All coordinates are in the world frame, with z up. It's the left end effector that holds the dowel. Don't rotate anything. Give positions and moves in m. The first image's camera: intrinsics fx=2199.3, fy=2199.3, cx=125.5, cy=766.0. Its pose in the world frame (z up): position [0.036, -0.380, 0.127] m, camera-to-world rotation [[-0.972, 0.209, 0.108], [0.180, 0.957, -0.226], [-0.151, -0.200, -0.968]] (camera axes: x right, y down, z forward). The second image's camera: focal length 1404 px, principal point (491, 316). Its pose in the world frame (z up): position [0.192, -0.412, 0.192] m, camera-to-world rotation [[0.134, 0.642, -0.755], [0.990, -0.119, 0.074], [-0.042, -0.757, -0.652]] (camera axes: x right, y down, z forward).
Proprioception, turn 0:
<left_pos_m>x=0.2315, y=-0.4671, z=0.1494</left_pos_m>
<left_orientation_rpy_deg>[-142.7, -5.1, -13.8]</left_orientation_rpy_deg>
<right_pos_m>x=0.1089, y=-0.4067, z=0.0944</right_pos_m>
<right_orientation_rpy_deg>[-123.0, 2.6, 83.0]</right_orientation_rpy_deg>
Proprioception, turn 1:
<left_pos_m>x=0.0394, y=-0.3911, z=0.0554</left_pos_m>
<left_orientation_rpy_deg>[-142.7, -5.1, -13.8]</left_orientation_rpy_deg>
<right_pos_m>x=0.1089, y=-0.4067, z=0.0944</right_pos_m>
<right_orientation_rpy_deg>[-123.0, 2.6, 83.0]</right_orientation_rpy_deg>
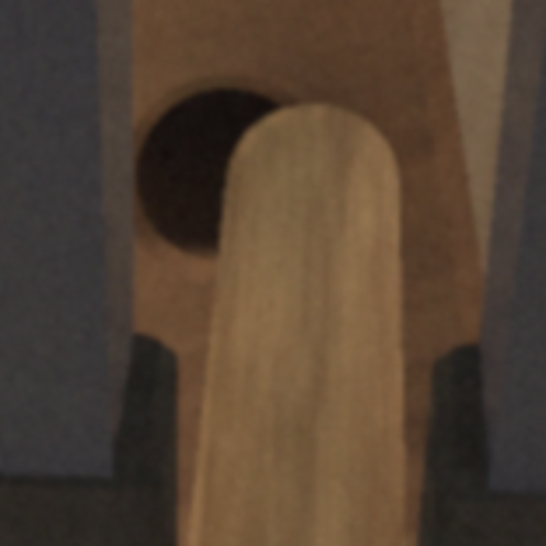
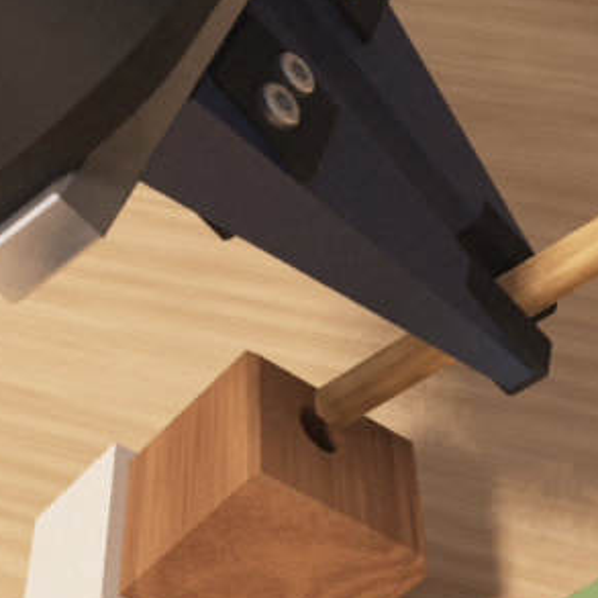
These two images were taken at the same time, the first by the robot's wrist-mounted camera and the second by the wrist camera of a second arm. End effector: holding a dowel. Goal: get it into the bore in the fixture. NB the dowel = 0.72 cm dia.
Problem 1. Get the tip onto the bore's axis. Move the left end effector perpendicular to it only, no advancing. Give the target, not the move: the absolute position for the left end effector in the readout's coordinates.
x=0.0431, y=-0.3913, z=0.0556
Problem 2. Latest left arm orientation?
[-142.7, -5.1, -13.8]
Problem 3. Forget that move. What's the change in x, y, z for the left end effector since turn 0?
x=-0.1921, y=0.0760, z=-0.0940
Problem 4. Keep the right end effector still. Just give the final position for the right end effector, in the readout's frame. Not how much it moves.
x=0.1089, y=-0.4067, z=0.0944
